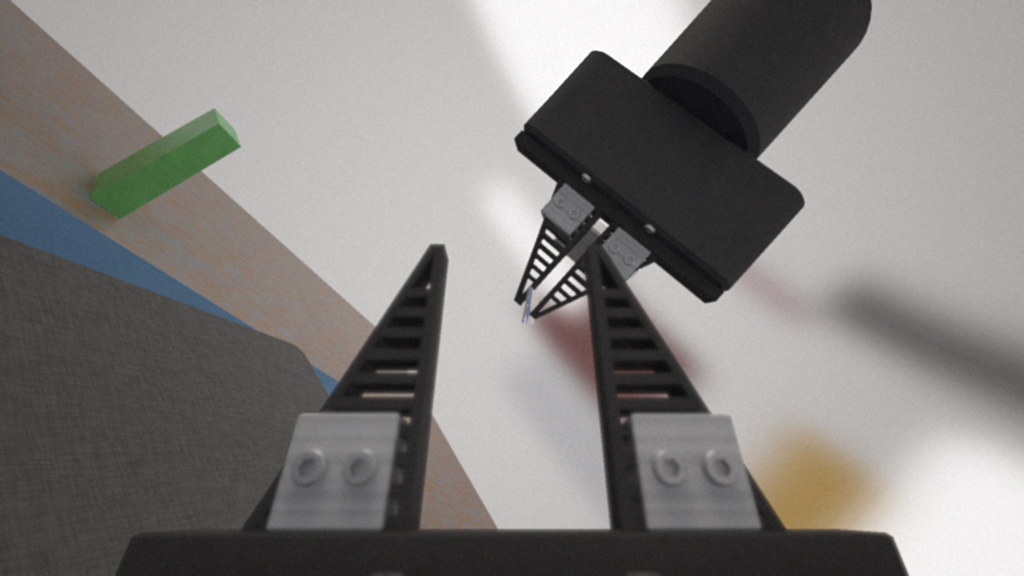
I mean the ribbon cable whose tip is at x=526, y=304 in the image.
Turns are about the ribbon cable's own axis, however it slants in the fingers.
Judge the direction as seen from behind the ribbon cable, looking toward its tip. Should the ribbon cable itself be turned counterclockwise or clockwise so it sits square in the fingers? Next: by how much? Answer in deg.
counterclockwise, 32°

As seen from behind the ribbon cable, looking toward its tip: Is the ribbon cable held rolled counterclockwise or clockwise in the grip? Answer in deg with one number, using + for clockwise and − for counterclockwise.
+32

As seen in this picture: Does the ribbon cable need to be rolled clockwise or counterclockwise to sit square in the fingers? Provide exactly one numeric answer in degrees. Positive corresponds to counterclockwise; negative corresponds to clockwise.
-32

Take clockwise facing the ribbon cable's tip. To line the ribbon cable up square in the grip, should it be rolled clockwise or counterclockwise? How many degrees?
clockwise, 32°
